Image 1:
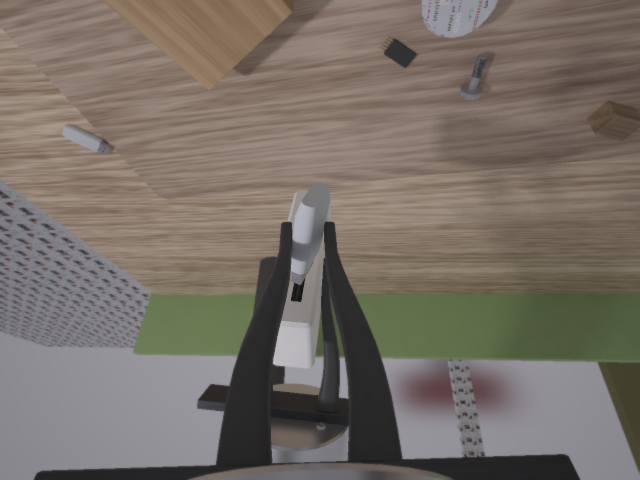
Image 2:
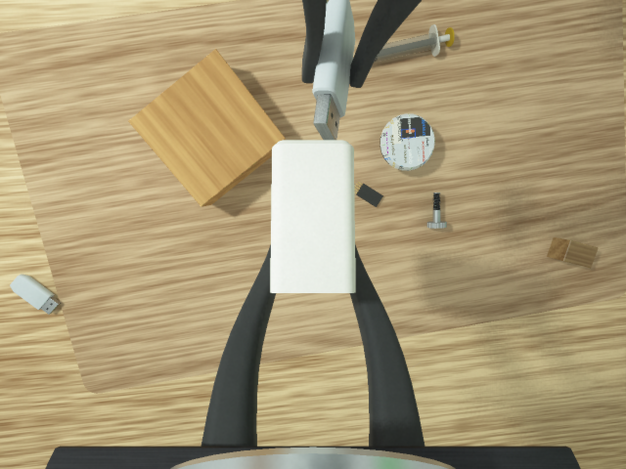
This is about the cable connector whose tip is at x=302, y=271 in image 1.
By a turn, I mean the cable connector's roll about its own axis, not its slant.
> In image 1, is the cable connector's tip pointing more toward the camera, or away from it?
away
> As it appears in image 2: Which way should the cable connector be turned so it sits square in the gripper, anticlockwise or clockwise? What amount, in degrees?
clockwise, 24°
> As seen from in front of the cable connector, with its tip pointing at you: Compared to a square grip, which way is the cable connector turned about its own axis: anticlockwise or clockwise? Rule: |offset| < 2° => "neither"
anticlockwise
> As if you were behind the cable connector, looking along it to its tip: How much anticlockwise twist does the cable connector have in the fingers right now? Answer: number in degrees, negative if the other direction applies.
-24
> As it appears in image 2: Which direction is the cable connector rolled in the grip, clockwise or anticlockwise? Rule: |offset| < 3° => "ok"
anticlockwise
